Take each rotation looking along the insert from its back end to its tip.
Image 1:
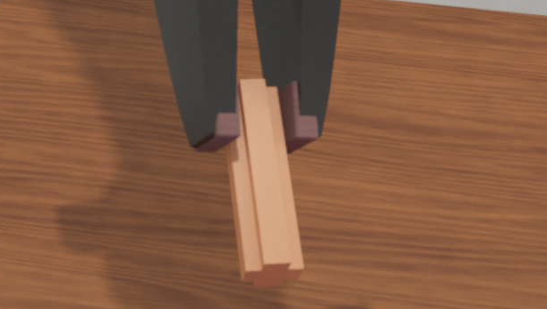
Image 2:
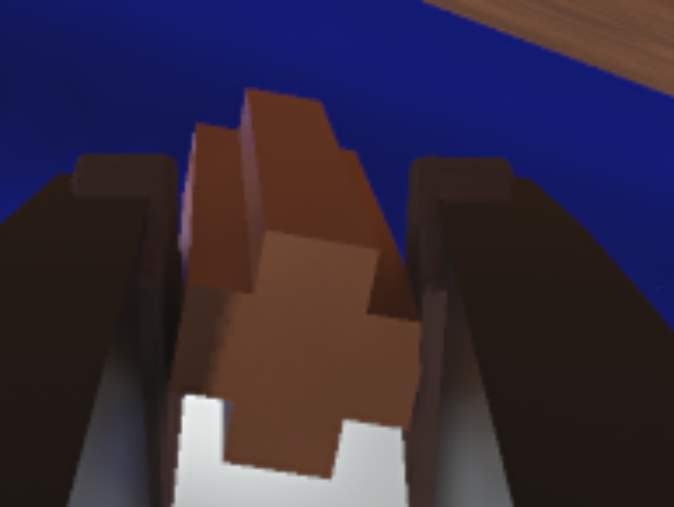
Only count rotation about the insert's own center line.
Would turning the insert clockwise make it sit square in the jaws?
no
